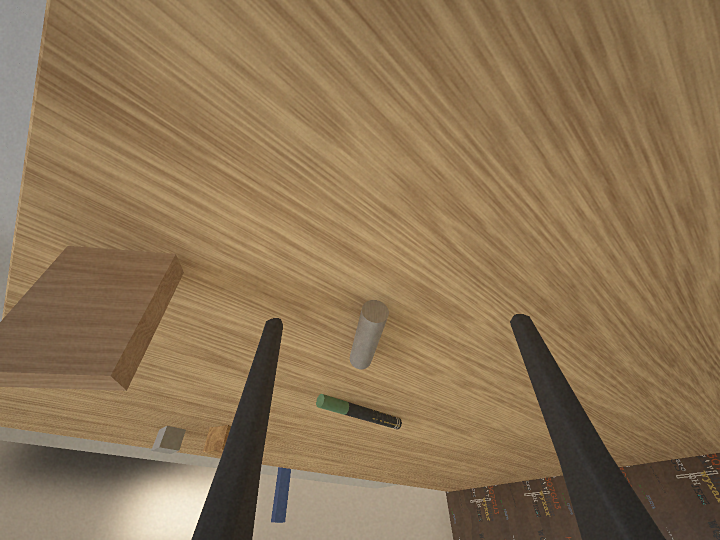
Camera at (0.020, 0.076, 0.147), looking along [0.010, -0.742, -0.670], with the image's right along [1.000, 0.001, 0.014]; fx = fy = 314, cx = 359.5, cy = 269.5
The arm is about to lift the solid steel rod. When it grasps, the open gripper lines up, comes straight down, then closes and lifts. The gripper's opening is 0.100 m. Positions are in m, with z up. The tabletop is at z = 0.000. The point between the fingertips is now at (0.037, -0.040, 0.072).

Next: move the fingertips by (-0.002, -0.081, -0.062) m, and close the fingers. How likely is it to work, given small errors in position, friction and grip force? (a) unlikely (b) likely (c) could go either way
c
